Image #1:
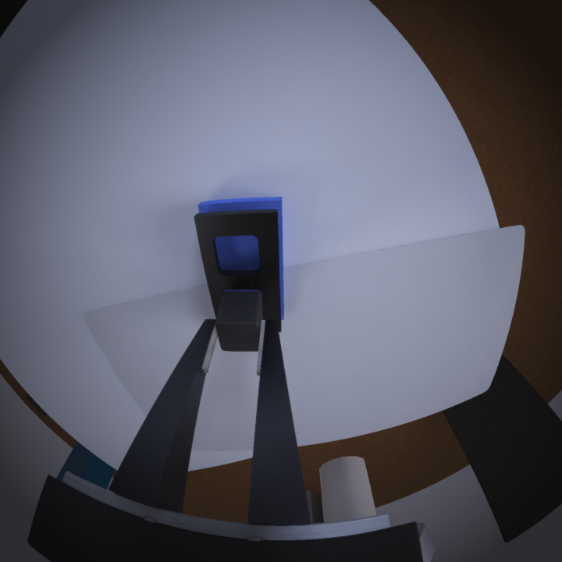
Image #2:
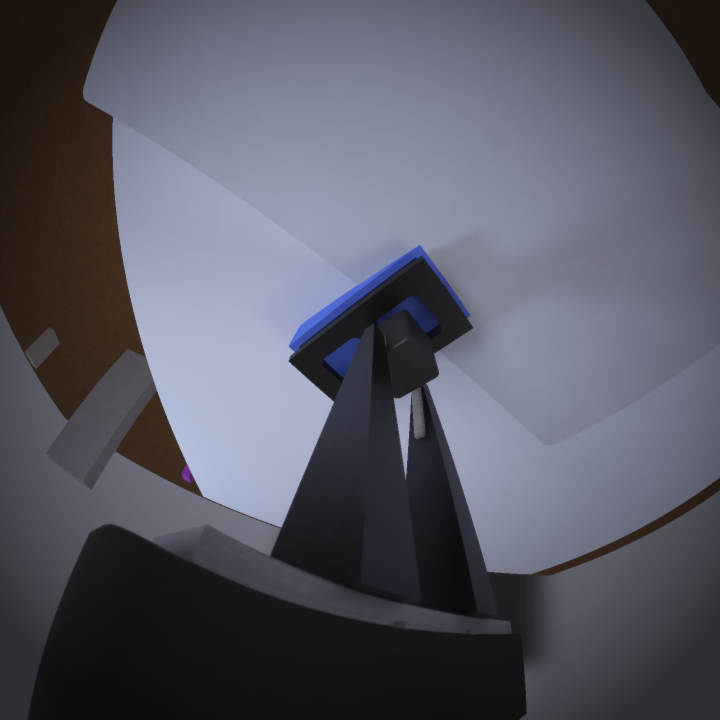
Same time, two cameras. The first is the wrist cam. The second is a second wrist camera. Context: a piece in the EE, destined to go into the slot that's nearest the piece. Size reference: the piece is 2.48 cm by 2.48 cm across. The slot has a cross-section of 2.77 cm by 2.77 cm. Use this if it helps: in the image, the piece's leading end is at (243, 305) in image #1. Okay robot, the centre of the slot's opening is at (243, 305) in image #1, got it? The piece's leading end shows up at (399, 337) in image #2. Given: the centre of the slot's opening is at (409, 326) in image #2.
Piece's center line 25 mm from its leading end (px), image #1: (239, 332)
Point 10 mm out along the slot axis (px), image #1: (241, 314)
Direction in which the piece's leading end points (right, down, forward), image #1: [-0.02, -0.56, 0.83]
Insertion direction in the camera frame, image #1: [0.00, -0.58, 0.82]
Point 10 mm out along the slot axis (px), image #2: (411, 335)
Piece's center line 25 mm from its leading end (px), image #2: (402, 365)
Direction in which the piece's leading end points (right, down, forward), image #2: [0.04, -0.55, 0.83]
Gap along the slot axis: 8 mm
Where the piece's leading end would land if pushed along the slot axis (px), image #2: (398, 330)
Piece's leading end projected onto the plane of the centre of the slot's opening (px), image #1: (245, 298)

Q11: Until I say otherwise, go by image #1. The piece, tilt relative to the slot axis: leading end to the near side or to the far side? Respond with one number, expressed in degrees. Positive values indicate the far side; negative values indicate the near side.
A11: 1

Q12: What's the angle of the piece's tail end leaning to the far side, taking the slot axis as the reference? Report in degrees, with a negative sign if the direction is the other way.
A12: -1

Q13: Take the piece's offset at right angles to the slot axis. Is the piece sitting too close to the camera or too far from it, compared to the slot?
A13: Too close

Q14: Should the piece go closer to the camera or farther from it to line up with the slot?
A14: Farther

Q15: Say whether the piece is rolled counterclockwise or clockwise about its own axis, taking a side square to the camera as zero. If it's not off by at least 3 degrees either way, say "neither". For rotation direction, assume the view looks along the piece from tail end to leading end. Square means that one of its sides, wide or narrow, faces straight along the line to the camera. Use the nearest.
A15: Counterclockwise
